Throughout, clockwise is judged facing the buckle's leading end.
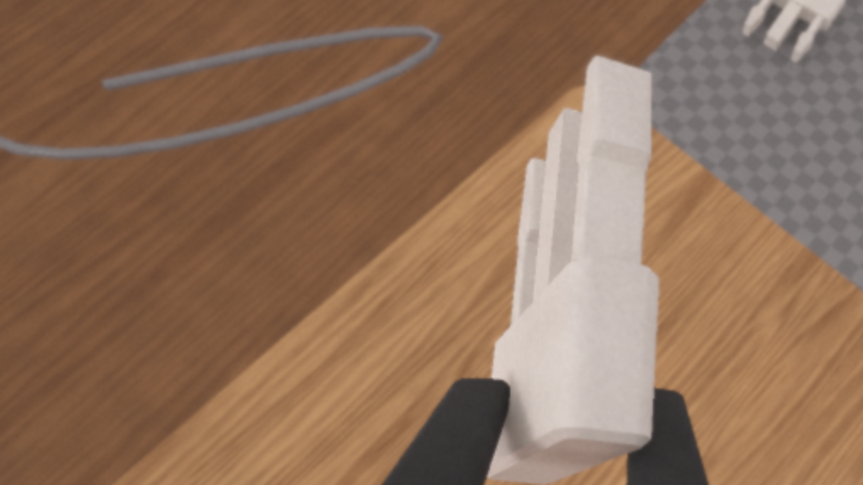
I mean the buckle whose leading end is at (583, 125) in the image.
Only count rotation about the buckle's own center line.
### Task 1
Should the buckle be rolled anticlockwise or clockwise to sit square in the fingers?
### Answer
Clockwise
